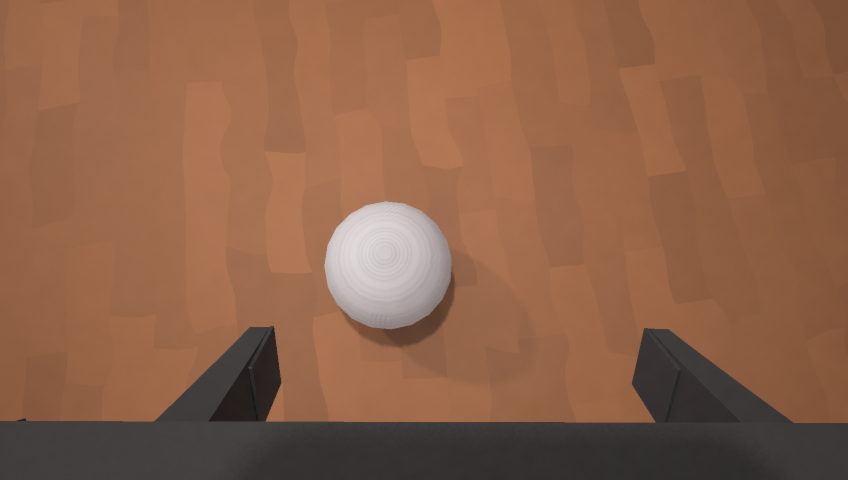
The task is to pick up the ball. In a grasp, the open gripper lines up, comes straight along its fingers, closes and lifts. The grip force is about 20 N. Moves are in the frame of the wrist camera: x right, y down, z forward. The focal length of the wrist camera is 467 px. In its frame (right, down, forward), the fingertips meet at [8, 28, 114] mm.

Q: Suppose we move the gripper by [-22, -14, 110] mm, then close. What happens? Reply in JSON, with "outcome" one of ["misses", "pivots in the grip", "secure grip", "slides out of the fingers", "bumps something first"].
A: {"outcome": "secure grip"}

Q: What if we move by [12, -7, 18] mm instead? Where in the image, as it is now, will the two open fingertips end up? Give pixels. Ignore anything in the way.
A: [341, 312] and [650, 314]

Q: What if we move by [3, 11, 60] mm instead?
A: [337, 344] and [573, 345]
